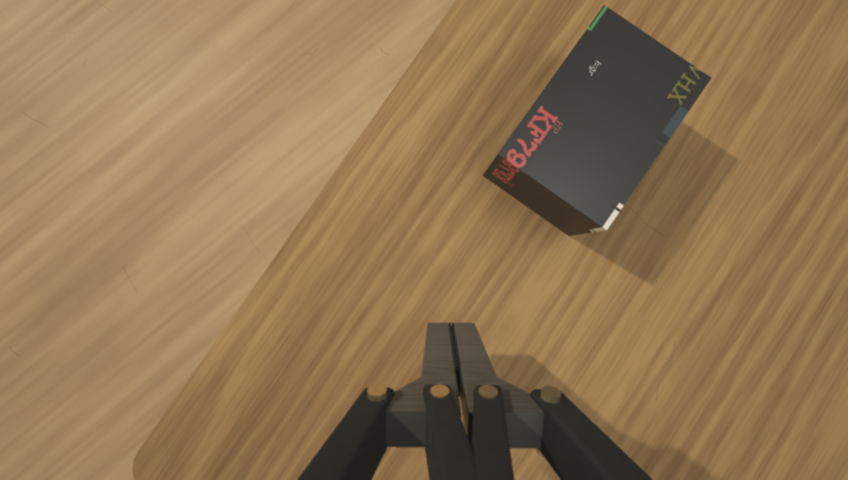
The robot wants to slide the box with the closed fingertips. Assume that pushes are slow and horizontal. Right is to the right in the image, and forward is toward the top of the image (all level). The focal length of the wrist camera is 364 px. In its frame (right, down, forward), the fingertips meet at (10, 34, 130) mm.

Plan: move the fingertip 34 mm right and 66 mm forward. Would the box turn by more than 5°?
Yes.

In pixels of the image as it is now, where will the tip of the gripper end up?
(541, 155)

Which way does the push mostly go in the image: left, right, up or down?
up

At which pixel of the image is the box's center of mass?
(584, 132)

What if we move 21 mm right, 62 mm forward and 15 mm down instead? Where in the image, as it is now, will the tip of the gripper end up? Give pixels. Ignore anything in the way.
(499, 174)

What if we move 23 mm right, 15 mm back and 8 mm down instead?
(511, 371)
